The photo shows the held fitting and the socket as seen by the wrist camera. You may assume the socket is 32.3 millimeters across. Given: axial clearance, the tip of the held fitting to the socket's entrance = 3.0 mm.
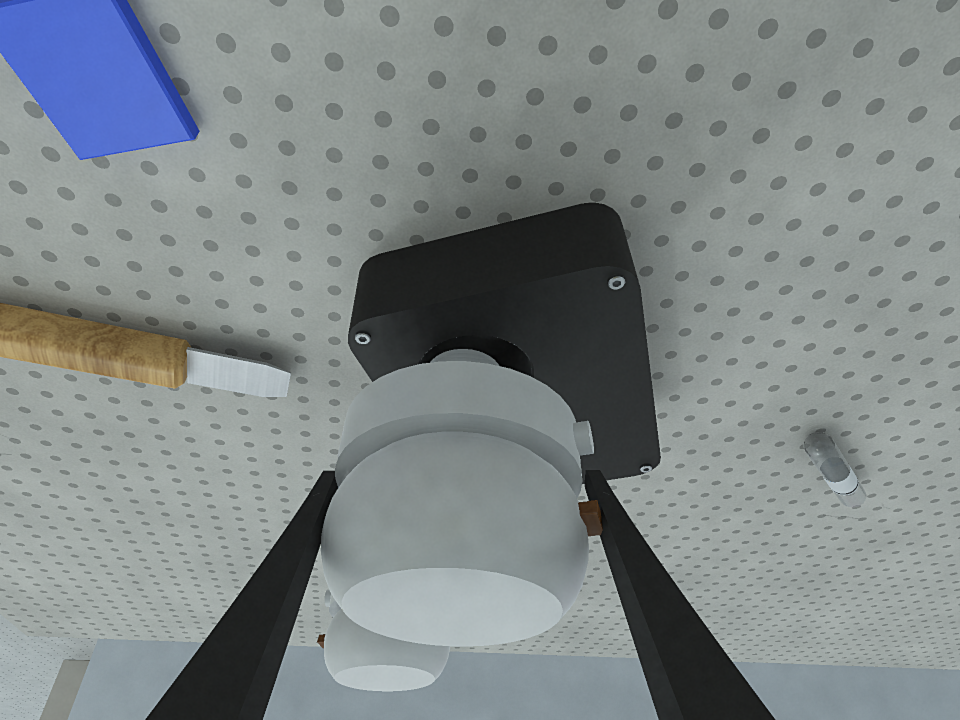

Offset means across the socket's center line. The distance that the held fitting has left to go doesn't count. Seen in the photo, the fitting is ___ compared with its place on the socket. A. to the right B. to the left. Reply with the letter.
B
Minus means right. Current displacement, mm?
3 mm
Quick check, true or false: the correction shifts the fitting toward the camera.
False
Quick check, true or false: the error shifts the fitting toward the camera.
True
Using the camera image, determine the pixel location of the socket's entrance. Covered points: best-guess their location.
(475, 375)
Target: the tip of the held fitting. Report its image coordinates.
(464, 374)
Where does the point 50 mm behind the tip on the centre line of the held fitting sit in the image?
(455, 547)
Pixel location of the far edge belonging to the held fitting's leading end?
(464, 396)
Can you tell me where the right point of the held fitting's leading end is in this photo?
(501, 374)
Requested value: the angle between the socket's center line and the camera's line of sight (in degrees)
50 degrees
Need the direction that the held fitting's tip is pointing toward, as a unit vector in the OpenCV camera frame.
[0.02, -0.75, 0.66]
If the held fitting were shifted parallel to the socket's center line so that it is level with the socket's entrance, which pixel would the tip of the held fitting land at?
(464, 365)
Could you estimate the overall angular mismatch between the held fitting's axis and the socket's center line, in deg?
2 degrees
